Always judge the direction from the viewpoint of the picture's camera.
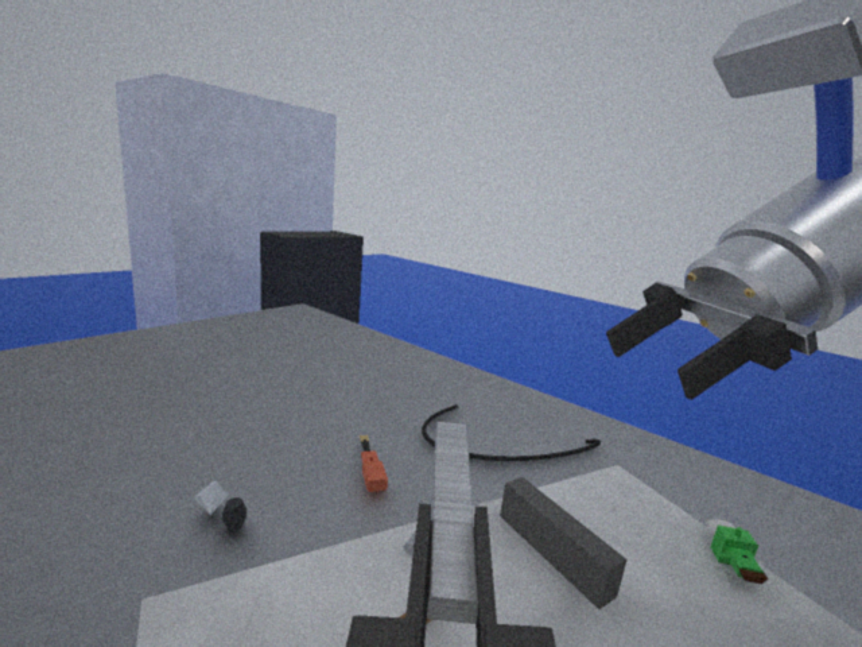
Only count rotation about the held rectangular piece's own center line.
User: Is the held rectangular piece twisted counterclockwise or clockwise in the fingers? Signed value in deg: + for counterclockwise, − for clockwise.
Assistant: -5
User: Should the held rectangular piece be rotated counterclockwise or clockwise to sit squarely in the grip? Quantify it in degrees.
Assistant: counterclockwise, 5°
